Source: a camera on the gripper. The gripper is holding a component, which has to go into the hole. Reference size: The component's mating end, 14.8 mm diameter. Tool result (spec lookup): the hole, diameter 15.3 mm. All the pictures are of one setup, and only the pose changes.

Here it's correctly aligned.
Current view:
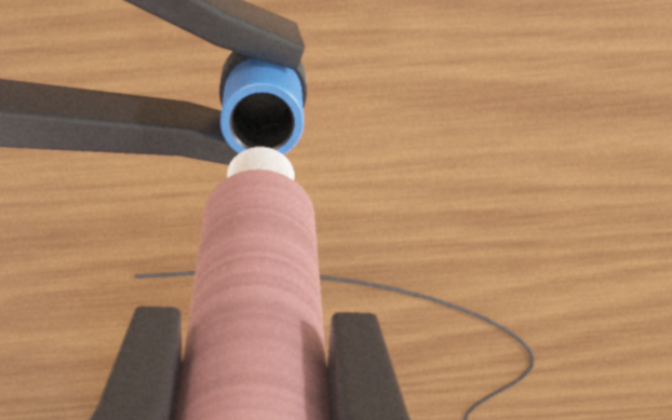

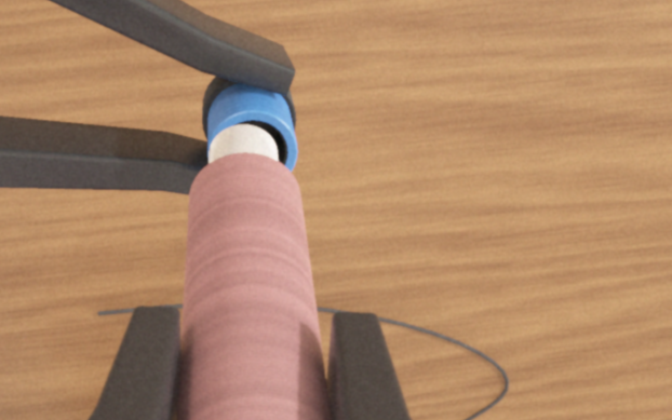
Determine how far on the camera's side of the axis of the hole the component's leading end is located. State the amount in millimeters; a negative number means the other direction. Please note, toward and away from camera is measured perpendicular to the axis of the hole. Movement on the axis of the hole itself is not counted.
5.4
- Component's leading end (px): (243, 153)

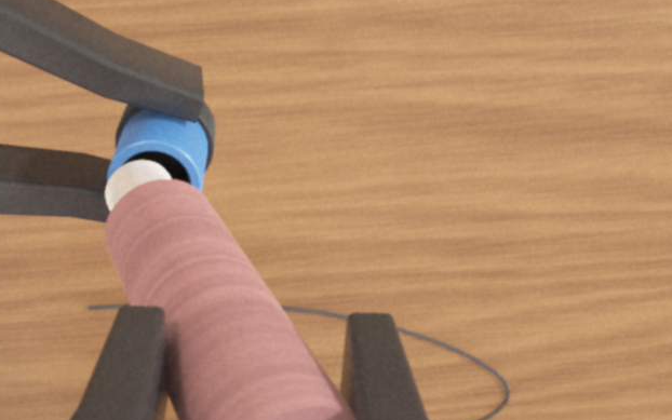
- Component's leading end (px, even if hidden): (138, 190)

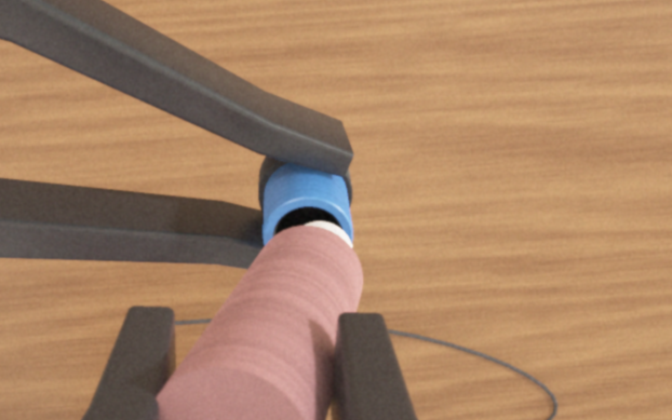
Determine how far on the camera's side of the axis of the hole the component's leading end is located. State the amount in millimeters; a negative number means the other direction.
-0.9
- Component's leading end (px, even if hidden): (320, 252)
